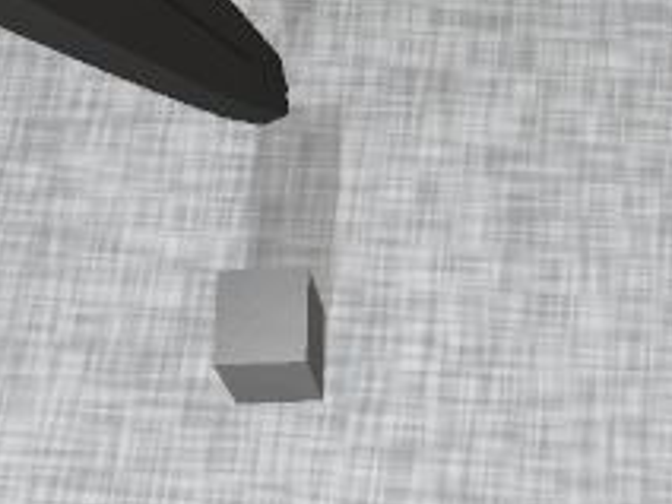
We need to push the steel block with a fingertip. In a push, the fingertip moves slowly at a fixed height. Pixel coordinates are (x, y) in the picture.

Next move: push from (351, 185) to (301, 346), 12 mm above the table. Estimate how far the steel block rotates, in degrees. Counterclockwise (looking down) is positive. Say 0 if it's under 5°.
-50

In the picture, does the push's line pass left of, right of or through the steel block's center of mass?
Right of it

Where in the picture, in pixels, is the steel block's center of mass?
(271, 337)
